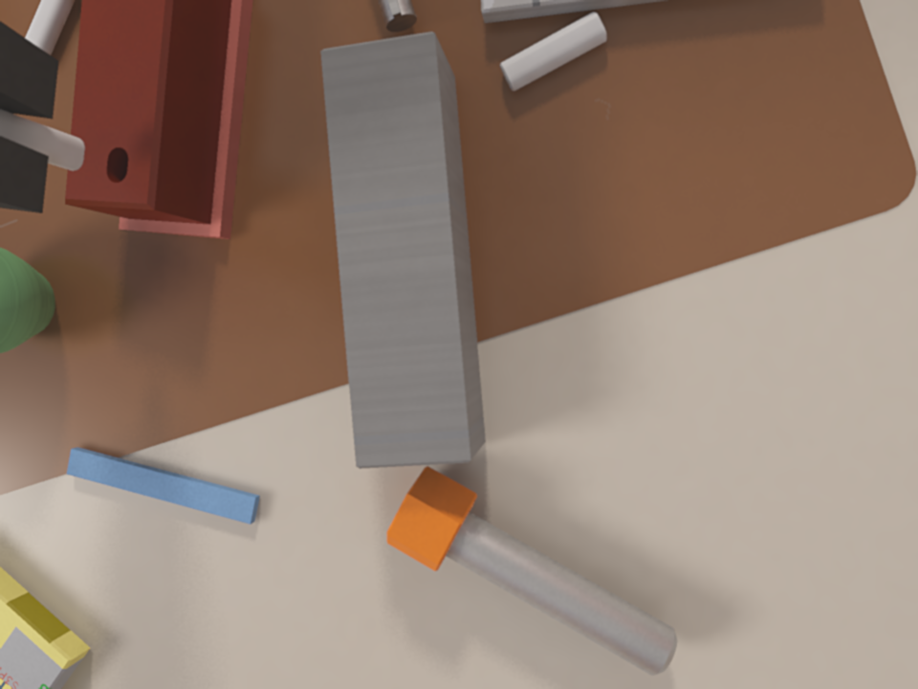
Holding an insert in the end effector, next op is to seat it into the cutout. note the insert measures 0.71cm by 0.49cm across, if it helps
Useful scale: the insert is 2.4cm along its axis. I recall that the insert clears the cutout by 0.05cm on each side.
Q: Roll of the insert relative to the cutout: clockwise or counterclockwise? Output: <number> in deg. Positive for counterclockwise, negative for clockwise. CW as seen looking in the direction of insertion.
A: -1.3
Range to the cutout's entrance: 18.1 cm
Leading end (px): [75, 154]
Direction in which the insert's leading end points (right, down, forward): [0.24, 0.00, 0.97]
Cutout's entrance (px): [117, 165]
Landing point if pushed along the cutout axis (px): [109, 165]
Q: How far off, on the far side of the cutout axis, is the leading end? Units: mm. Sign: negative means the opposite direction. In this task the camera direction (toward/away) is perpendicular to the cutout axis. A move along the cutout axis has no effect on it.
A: 2.1
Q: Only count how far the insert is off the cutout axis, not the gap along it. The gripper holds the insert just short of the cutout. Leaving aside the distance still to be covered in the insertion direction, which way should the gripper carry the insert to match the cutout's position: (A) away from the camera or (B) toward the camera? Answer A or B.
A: B
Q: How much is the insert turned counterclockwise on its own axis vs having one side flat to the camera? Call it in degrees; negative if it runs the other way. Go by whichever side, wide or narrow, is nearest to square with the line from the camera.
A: 11.6
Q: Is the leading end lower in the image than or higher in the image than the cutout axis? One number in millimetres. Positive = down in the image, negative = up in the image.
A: 0.6
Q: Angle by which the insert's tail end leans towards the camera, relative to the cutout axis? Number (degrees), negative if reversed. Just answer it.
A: 3.3
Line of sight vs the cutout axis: 44.8 degrees
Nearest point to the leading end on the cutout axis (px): [83, 154]
